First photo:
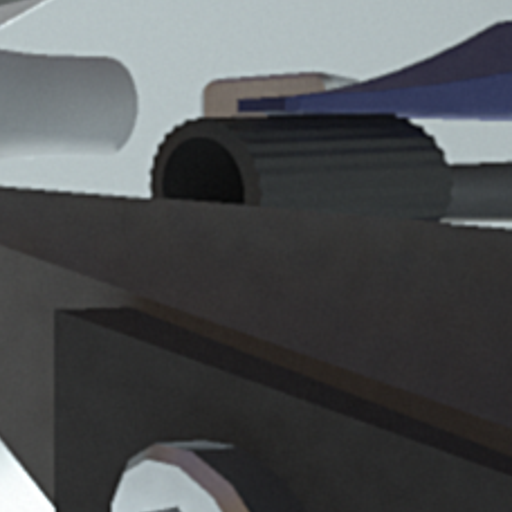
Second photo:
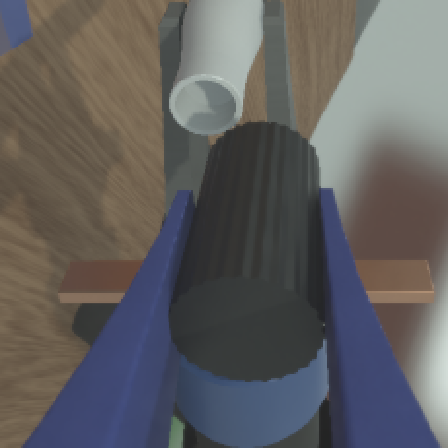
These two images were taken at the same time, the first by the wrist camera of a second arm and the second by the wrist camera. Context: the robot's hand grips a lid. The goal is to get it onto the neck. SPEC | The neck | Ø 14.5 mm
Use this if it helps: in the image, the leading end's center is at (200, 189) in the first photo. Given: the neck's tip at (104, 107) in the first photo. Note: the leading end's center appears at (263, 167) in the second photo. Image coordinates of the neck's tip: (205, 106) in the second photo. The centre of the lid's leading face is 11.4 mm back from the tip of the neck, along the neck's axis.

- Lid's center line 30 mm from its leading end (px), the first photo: (377, 180)
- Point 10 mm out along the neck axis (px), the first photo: (165, 108)
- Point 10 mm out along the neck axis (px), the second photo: (198, 139)
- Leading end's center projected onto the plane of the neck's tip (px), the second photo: (265, 127)
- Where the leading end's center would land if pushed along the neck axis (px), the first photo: (128, 189)

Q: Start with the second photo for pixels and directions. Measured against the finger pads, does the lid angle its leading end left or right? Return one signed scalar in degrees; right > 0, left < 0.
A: 2

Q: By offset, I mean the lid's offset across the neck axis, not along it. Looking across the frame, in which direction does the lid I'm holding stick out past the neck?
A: To the right.

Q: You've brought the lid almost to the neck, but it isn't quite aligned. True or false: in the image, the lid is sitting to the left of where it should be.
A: False

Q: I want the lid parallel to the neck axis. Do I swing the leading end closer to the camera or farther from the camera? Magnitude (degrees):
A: 0 degrees

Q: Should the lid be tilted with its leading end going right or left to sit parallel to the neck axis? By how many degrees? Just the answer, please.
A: Left, 2 degrees

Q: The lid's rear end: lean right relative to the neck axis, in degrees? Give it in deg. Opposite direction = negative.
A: -2

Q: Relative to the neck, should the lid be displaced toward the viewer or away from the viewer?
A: Toward the viewer

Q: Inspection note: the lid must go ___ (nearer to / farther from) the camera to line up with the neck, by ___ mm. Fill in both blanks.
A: Nearer to, 3.2 mm
